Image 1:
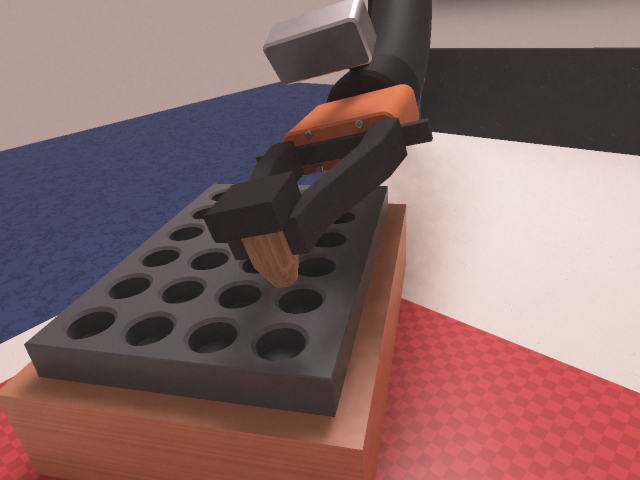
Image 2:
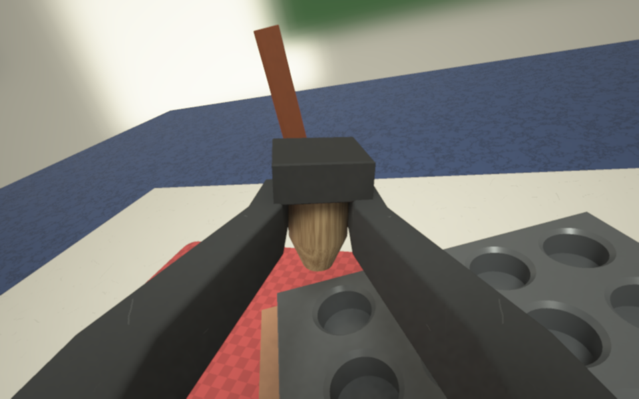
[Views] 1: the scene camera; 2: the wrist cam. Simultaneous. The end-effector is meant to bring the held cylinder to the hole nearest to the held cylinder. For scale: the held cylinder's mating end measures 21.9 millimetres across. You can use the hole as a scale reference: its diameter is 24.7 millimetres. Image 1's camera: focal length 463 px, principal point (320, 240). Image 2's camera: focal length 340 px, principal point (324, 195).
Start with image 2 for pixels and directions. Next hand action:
Tilt the held cylinder's tail end 13.2° left and 2.7° toward the camera, pivoting on its tip. Shift the held cylinder 5.3 mm right and 4.8 mm away from the camera. Then slide it straight in.
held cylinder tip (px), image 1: (285, 280)
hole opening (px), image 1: (280, 340)
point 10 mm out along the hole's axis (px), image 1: (277, 324)
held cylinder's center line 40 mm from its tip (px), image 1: (253, 204)
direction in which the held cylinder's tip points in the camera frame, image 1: [0.31, 0.84, 0.44]
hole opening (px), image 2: (343, 308)
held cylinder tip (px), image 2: (317, 262)
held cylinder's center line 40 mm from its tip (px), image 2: (318, 164)
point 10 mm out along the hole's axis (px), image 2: (339, 291)
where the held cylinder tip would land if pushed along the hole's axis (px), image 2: (334, 319)
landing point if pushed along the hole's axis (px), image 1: (293, 335)

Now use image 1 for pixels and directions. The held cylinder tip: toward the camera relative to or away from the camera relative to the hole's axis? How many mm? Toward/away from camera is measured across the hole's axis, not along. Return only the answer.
away, 2.6 mm
